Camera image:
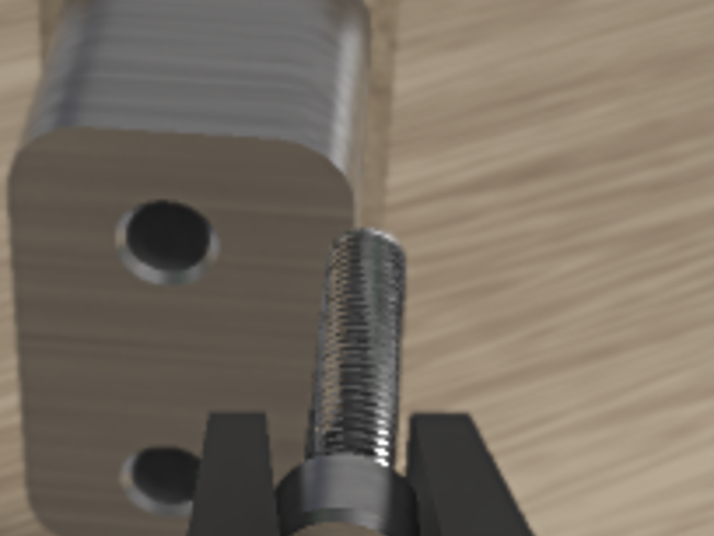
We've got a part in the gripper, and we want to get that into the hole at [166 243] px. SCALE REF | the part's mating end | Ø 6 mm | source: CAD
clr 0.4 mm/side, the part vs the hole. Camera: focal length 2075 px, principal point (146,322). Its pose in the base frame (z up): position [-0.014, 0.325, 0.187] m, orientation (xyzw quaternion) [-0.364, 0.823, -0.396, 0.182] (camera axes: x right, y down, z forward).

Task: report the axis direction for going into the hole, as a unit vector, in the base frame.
[0.65, -0.76, 0.00]

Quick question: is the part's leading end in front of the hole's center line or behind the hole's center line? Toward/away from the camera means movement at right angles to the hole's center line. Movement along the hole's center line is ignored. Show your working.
Tip at (367,260), hole at (166,243)
Gap along the axis ≈ 10.1 mm
Pushed straight in, it lands at (373,182)
Its miss has a component of 90.3 px toward the viewer
Scale that way ≈ 10.43 px/mm
Offset = 90.3 / 10.43 = 8.7 mm
Answer: In front

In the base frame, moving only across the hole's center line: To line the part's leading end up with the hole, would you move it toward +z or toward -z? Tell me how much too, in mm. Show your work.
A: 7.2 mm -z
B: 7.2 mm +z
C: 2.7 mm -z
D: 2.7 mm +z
Move to the right ≈ -15.3 mm, along [-0.76, -0.65, -0.10]
Move away from the viewer ≈ 8.7 mm, along [0.07, 0.06, -1.00]
z: -15.3 × -0.1 + 8.7 × -1.0 = -7.2 mm
Answer: A

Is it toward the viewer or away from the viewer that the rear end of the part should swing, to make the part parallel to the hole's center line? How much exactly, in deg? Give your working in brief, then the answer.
Tip at (367,260)
20 mm back along its center line: (352,430)
If it were straight, that would be at (352,441)
The difference has a component of 10.0 px toward the viewer
At about 11.54 px/mm, that's 10.0 / 11.54 = 0.9 mm
Its rear end leans asin(0.9 / 20) = 3° that way, so its tip points away from the viewer
Answer: Away, 3°

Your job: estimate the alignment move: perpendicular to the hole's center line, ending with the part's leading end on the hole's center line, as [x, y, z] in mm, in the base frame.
[12.2, 10.4, -7.2]
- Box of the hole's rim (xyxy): [124, 208, 208, 277]
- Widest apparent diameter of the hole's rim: 85 px
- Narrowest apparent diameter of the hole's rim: 68 px
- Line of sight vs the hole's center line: 37°
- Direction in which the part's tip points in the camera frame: [0.13, -0.58, 0.80]
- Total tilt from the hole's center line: 3°
